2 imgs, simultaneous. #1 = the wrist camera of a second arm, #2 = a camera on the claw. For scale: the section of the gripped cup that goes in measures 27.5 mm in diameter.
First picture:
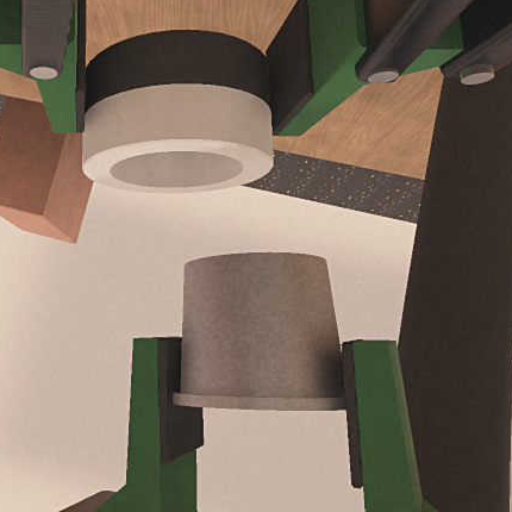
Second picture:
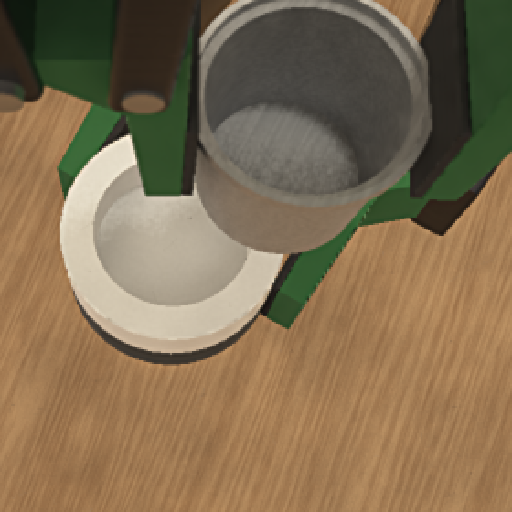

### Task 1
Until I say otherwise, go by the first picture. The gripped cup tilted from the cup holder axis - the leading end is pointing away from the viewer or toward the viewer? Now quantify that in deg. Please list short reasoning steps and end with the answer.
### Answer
If it were straight, the gripped cup would be seen about 83° from end-on
It's seen about 81° from end-on
Its tail end leans 83 - 81 = 2° toward the viewer, so its leading end points away from the viewer
=> Away, 2 degrees
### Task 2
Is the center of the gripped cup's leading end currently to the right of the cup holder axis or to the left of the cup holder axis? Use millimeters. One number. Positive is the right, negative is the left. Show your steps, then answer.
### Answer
Leading end at [253, 264], cup holder at [175, 171]
Gap along the axis ≈ 22.2 mm
Pushed straight in, it lands at [248, 159]
Its miss has a component of 73.7 px to the right
Scale that way ≈ 4.71 px/mm
Offset = 73.7 / 4.71 = 15.6 mm
=> 15.6
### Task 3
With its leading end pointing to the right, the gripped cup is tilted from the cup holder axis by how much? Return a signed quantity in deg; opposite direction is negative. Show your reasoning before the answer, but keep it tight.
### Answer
Leading end at [253, 264]
20 mm back along its center line: [259, 366]
If it were straight, that would be at [257, 366]
The difference has a component of 2.2 px to the right
At about 5.36 px/mm, that's 2.2 / 5.36 = 0.4 mm
Its tail end leans asin(0.4 / 20) = 1° that way, so its leading end points to the left
=> -1
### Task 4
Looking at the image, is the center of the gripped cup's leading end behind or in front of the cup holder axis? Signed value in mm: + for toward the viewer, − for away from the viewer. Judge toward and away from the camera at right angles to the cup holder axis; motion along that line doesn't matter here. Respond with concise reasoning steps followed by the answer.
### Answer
The first picture: leading end at [253, 264], cup holder at [175, 171]
The second picture: leading end at [279, 174], cup holder at [172, 229]
Let g be the gap along the axis, d the offset away from the first picture's camera, and s the offset to the right in the first picture
s ≈ 15.6 mm
In the first picture it looks 19.2 mm out along the axis: 0.96 g + 0.27 d - 0.02 s = 19.2
In the second picture it looks 9.7 mm out along the axis: 0.34 g - 0.91 d - 0.25 s = 9.7
Solving: g = 22.2 mm, d = -6.7 mm
=> 6.7
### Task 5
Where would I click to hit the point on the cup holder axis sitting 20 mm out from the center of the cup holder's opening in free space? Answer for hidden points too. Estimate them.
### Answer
[176, 259]
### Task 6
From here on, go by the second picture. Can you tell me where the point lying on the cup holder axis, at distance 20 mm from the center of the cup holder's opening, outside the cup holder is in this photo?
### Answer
[174, 188]
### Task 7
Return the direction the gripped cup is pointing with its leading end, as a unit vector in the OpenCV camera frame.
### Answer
[0.00, 0.26, 0.97]
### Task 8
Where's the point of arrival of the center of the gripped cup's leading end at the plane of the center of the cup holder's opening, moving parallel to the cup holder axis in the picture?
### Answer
[263, 221]
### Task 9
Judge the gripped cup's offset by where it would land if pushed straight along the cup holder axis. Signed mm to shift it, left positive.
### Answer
16.4 mm
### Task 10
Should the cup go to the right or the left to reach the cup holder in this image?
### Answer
The left
